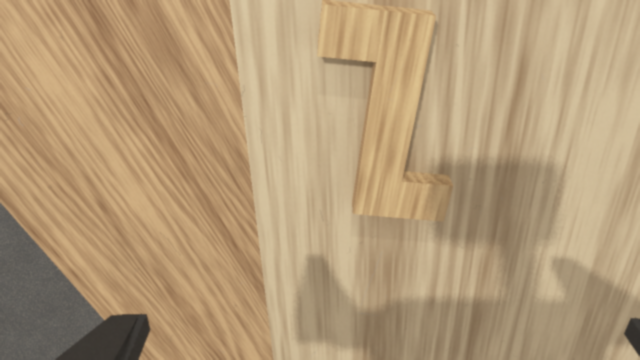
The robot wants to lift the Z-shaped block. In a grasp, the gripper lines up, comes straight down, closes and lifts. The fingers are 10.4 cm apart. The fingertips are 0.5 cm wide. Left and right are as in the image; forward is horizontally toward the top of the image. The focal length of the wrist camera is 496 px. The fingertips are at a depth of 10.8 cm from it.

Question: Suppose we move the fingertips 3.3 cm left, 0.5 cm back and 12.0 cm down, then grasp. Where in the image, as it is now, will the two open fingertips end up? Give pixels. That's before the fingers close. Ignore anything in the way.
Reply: (159, 120) and (400, 122)

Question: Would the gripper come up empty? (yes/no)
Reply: yes
